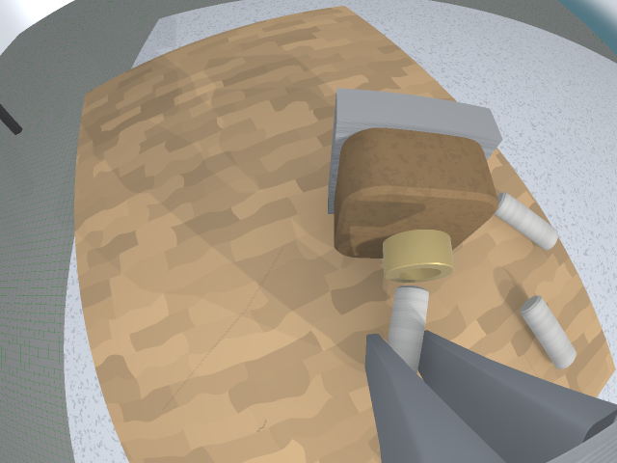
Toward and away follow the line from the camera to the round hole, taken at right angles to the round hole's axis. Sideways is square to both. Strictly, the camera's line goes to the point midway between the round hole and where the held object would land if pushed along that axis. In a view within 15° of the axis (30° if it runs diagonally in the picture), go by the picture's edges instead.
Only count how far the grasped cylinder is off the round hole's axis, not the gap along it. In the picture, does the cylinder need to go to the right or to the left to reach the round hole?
It needs to go to the right.
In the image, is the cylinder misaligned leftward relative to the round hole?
Yes
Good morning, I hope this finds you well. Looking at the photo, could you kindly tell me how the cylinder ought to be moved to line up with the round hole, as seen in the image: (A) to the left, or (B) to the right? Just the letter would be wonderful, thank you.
B
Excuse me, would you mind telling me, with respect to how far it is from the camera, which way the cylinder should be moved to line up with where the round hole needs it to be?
Nearer the camera
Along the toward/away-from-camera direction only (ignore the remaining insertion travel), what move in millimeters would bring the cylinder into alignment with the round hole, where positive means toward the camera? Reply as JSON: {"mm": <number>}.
{"mm": 8.0}
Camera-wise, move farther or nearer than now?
Nearer
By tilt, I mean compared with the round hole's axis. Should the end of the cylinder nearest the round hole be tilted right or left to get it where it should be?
left
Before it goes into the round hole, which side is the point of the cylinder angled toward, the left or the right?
It's angled toward the right.
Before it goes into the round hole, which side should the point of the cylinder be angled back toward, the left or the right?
It should be angled back toward the left.
